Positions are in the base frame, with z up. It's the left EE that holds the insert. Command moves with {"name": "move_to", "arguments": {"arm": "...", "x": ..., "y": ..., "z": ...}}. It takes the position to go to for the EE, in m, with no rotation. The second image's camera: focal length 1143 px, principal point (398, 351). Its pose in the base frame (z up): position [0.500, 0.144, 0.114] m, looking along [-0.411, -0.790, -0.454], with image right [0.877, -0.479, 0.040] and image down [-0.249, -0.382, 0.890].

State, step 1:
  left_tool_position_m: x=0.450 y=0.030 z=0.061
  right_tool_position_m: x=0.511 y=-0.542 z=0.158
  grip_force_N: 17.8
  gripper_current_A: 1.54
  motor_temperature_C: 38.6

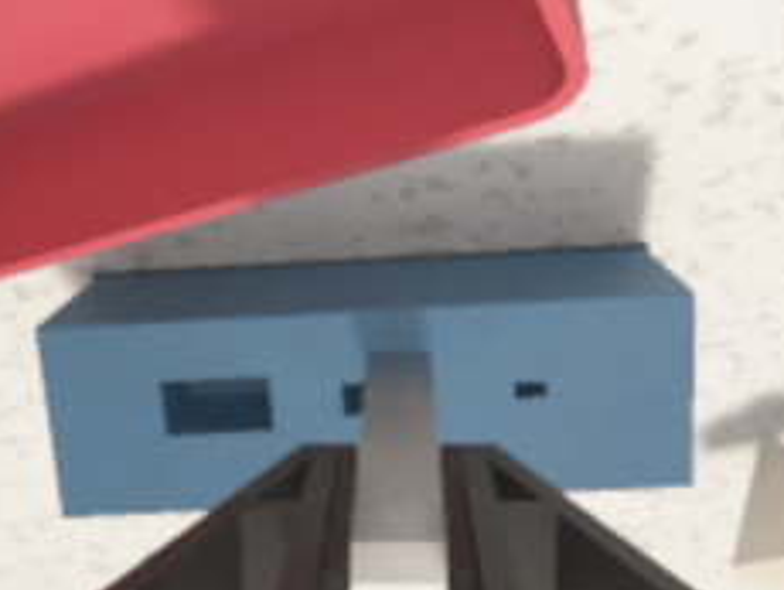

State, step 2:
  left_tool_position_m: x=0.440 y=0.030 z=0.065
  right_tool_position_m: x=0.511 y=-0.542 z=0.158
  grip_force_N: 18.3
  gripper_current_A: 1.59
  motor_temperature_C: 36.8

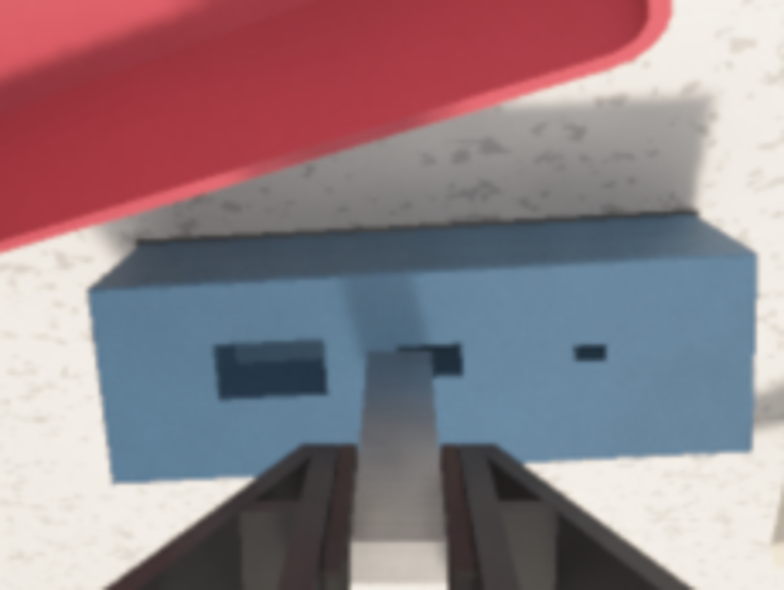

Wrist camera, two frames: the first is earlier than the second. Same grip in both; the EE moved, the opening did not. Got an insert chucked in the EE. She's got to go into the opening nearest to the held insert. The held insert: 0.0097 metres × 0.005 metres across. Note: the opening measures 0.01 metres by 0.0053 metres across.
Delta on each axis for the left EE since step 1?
x=-0.010 y=0.000 z=0.004

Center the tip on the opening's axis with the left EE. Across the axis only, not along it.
{"name": "move_to", "arguments": {"arm": "left", "x": 0.444, "y": 0.028, "z": 0.065}}

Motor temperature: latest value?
36.8 C
